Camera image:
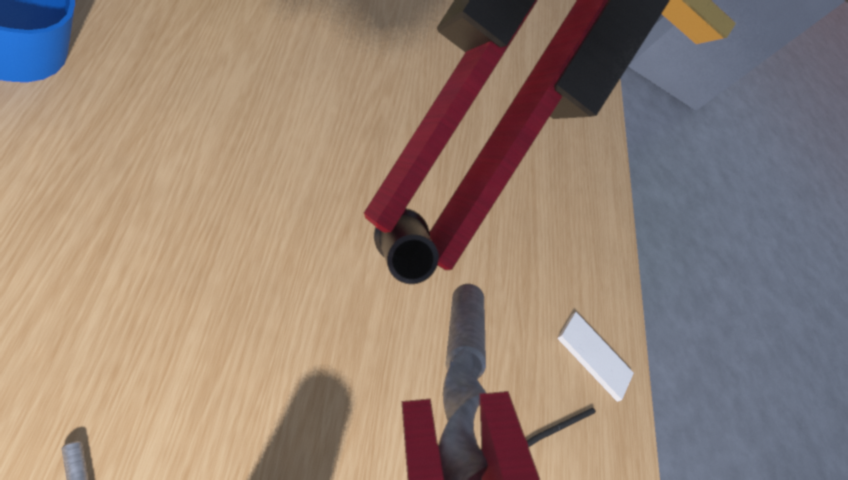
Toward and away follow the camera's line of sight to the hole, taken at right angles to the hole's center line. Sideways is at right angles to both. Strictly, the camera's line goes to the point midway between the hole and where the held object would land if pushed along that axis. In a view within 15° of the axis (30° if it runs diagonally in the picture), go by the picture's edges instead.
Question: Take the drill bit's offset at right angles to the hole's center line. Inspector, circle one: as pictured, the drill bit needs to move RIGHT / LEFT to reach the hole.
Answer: Left
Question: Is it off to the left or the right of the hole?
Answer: right
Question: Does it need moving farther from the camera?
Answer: No.
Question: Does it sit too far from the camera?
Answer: Yes.
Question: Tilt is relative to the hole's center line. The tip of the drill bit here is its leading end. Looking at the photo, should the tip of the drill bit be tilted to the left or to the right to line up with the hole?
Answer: To the left.
